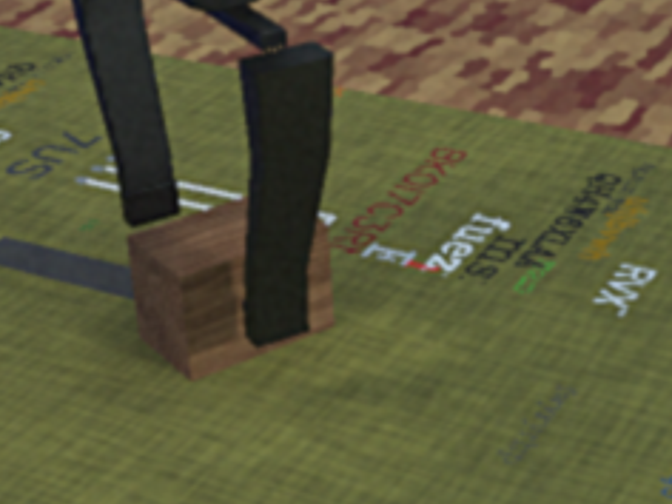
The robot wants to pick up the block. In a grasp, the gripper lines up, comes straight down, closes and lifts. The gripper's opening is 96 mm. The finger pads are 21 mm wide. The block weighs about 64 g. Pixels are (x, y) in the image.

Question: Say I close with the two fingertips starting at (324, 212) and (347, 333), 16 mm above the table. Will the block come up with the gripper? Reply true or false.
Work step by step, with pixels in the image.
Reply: Way in: clear.
The fingers overlap it by 27 mm from their tips.
They only catch its edge, so the first finger pushes it aside.
Answer: false
